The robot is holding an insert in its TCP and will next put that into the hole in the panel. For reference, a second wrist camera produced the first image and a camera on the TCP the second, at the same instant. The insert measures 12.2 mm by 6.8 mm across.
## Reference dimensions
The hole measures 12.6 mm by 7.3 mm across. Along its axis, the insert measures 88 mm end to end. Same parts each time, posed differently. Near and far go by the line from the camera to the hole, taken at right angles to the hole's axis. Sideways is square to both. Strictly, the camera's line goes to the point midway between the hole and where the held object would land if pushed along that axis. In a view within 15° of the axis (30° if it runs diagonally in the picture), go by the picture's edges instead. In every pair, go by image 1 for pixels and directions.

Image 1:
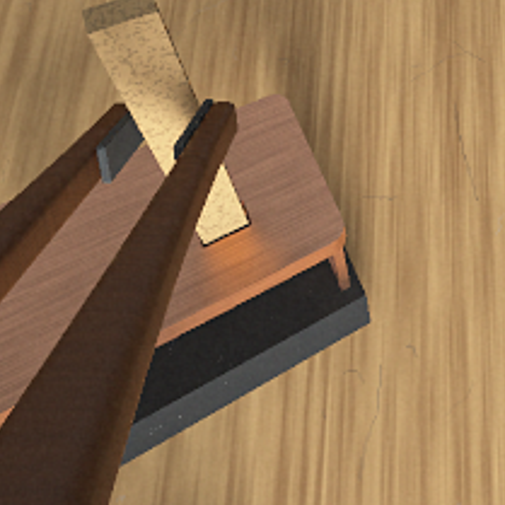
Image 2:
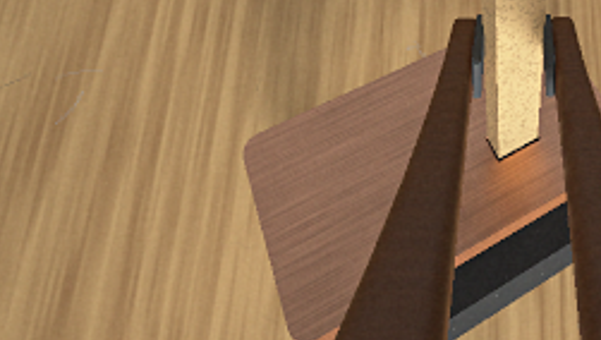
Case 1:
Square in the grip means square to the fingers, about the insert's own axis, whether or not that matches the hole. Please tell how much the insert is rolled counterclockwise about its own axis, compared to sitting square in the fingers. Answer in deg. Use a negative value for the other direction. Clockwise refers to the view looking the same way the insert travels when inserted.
29

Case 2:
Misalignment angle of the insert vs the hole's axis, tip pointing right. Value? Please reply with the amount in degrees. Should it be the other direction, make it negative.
0

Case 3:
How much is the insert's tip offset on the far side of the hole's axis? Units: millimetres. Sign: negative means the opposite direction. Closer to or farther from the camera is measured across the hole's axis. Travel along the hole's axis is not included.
0.2

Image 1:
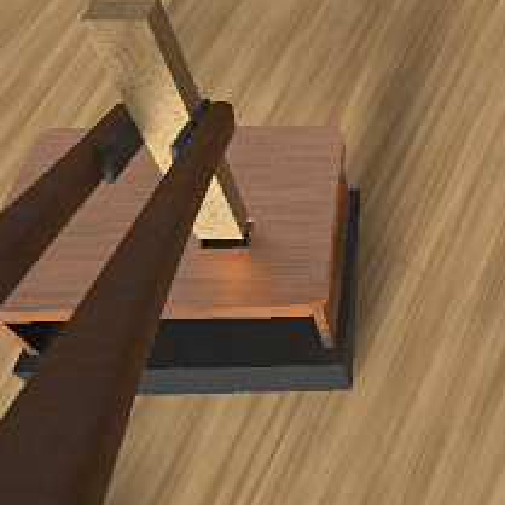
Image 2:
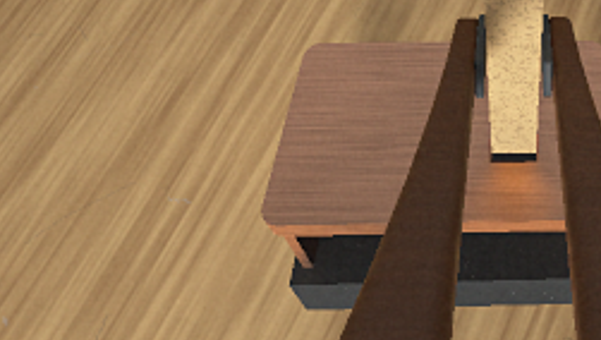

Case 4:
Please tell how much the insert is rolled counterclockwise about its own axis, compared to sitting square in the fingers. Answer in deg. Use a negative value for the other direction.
0

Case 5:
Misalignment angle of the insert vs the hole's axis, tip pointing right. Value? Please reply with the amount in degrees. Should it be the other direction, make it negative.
0

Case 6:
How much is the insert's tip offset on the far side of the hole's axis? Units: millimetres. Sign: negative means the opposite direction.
0.0

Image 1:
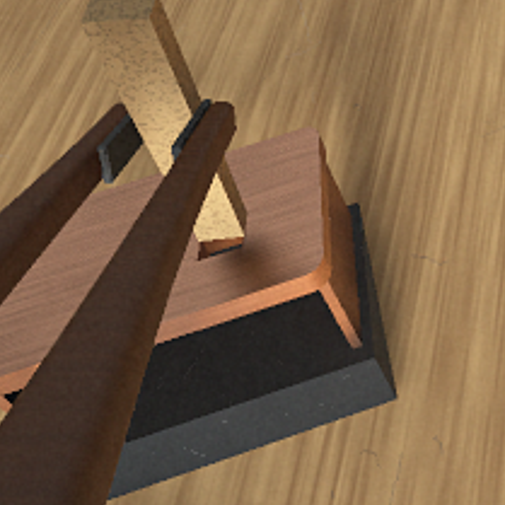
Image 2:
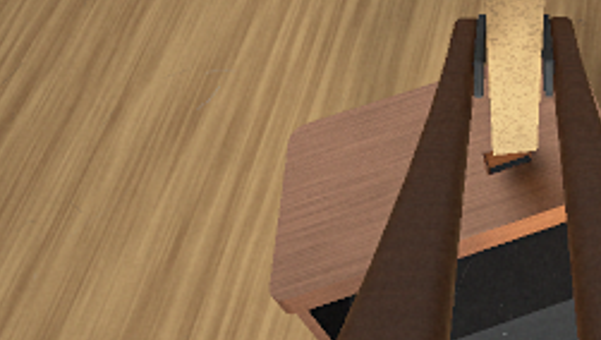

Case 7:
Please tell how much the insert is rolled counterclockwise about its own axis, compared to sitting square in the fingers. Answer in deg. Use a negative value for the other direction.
5

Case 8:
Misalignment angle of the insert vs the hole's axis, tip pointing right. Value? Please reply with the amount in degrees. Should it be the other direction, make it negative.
-3
